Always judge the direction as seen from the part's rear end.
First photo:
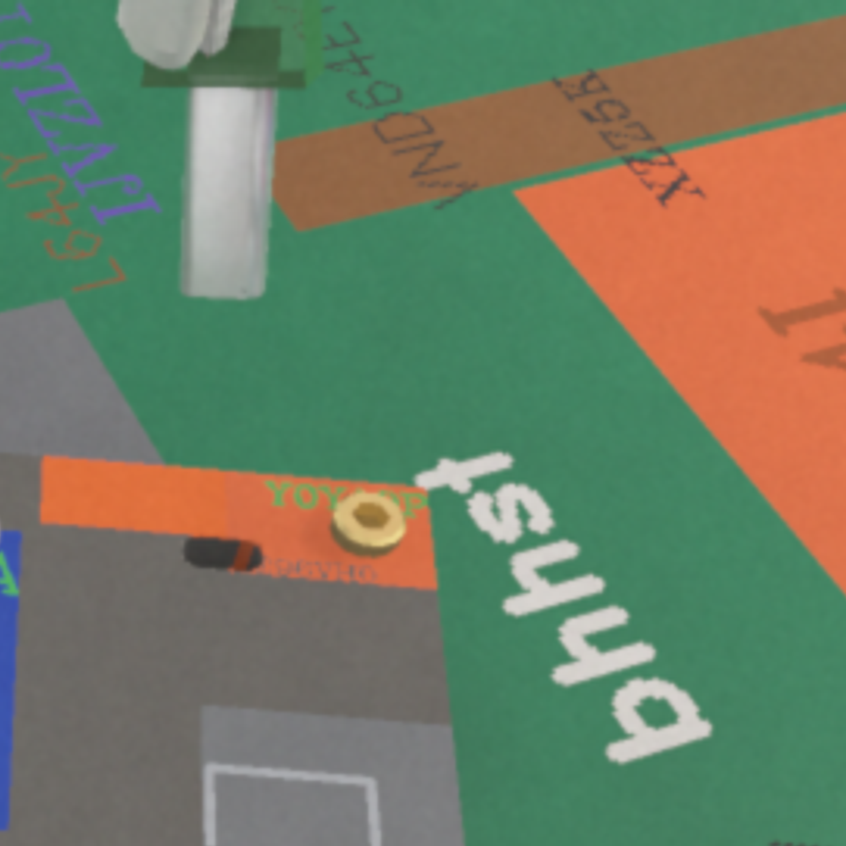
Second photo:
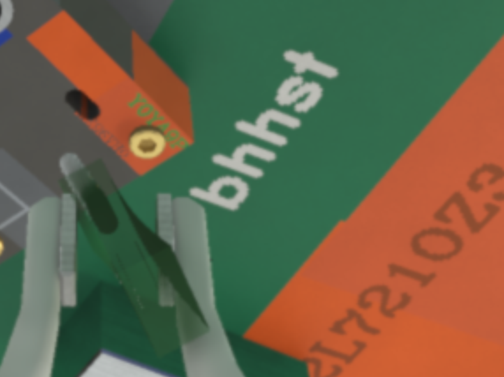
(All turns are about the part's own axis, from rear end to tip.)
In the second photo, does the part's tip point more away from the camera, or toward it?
Away
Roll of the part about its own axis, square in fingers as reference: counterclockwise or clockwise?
Counterclockwise
